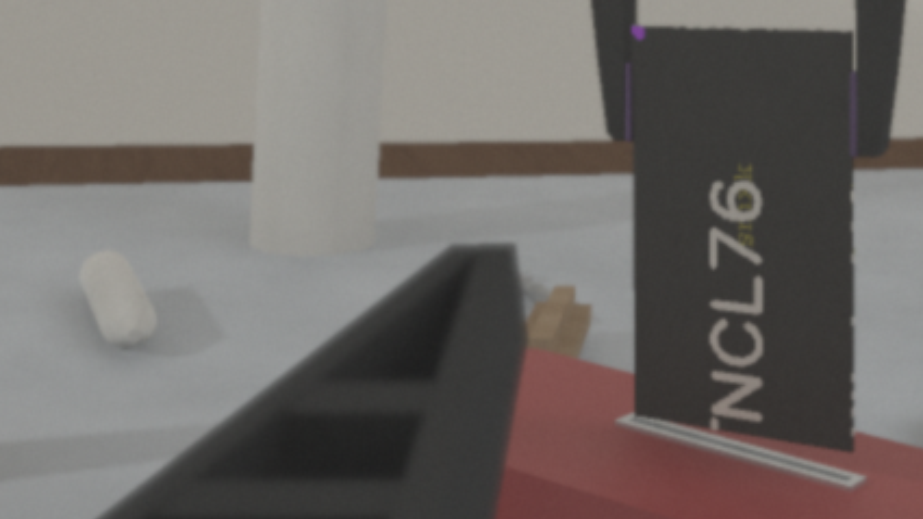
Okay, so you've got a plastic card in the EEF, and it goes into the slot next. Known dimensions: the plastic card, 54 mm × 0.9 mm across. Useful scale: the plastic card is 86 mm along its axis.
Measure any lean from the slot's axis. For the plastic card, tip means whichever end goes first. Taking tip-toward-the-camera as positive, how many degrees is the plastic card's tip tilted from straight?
2 degrees

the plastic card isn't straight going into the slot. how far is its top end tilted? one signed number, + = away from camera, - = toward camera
+2°

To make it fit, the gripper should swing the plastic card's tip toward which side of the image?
Left

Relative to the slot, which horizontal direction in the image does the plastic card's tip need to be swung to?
Left

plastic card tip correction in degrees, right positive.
-4

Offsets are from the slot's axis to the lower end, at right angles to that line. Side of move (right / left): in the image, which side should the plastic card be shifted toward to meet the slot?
Left
